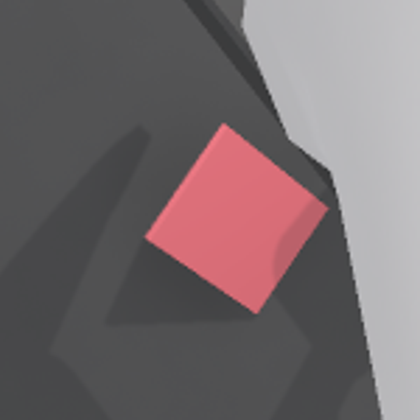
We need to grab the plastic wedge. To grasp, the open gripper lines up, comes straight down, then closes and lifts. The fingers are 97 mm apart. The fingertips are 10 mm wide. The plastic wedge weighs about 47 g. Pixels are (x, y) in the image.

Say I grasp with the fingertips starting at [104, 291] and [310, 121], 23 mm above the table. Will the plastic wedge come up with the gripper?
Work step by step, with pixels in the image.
Way in: clear.
The fingers overlap it by 15 mm from their tips.
Width at the pads: 52 mm
Once gripped, the pads press on it about 20° from head-on.
Weight: about 47 g
Center of mass: [222, 211], 8 mm horizontally from the middle of where it's gripped
The pads can hold that.
Answer: Yes
